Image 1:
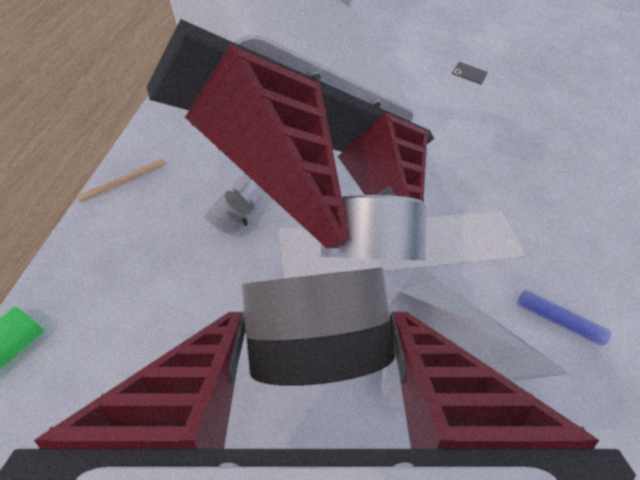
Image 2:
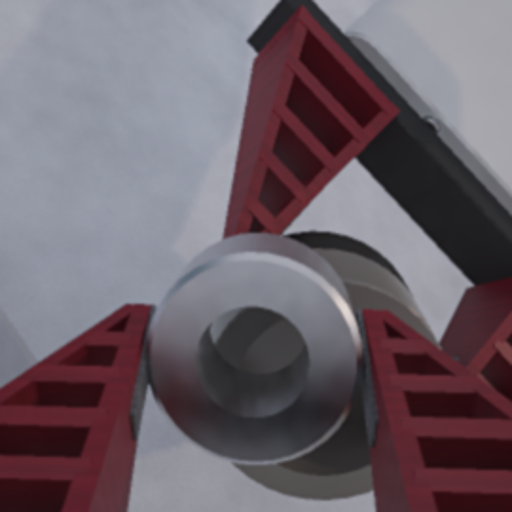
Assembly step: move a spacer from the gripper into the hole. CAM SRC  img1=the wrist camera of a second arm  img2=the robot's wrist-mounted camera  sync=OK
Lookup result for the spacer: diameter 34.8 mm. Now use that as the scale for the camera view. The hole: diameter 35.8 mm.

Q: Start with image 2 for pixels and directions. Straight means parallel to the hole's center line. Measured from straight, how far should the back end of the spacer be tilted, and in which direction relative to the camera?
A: 9°, away from the camera
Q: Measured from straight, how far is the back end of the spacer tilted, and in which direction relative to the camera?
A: 9°, toward the camera
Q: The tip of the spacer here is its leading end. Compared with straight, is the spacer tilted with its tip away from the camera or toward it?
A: It's tilted with its tip away from the camera.
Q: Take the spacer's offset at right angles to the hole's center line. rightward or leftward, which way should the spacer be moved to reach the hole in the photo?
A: rightward
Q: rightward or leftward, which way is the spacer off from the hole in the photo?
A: leftward
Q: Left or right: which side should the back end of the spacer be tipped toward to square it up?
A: Right
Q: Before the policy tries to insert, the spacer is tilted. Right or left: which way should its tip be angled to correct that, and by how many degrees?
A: Left, 3 degrees
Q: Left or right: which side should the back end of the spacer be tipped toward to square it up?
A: Right
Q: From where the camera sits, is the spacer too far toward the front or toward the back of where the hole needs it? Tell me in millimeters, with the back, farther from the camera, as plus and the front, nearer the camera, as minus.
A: -17.4 mm
